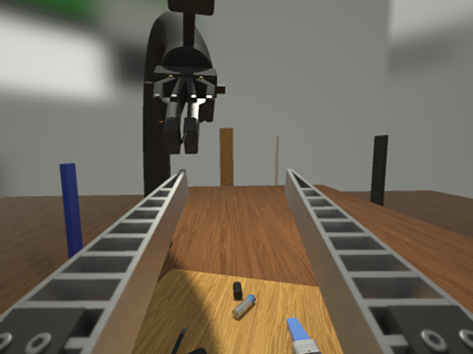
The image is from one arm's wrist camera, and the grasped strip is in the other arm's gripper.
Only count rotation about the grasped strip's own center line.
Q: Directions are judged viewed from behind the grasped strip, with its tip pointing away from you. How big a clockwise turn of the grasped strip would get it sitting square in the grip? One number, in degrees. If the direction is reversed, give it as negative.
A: 18
